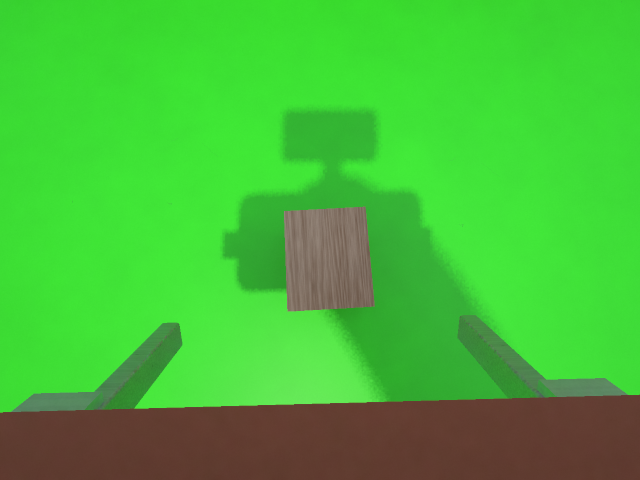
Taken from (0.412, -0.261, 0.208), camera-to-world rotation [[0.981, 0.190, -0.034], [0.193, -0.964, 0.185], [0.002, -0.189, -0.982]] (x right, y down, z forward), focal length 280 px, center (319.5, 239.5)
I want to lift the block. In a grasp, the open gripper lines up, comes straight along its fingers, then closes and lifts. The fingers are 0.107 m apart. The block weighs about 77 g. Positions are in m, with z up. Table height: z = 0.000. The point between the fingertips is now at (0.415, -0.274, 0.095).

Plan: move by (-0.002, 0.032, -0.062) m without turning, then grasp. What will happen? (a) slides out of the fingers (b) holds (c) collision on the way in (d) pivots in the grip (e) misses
b

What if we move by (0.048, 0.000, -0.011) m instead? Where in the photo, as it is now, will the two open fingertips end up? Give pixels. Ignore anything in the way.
(304, 353) and (558, 346)

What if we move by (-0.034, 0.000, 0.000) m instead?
(98, 316) and (372, 309)

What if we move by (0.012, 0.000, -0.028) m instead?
(234, 331) and (455, 325)

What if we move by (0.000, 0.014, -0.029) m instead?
(217, 297) and (432, 292)

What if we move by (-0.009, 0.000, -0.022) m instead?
(186, 323) and (416, 317)

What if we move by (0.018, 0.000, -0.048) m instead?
(255, 328) and (448, 323)

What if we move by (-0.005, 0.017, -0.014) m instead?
(196, 288) and (435, 282)

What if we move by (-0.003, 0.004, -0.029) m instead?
(205, 315) and (423, 310)
